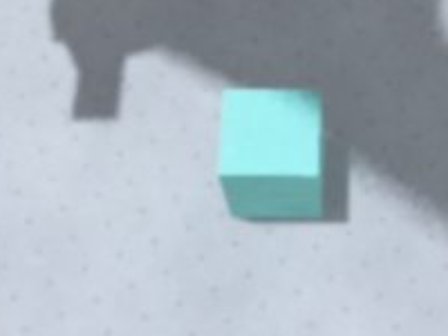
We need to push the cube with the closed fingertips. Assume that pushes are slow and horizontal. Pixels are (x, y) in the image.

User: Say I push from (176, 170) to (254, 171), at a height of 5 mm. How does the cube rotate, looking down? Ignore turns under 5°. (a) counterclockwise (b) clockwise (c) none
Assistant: c
